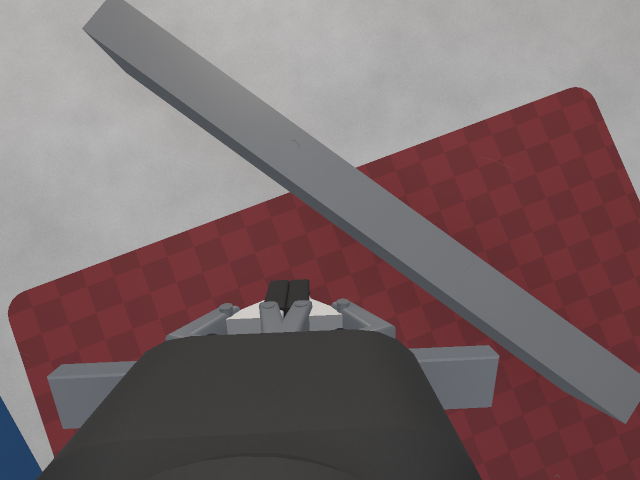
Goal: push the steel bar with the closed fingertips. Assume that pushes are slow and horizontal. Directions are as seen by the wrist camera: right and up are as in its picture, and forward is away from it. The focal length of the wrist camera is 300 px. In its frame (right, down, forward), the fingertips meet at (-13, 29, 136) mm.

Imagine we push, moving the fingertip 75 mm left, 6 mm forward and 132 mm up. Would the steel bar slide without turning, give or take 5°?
No
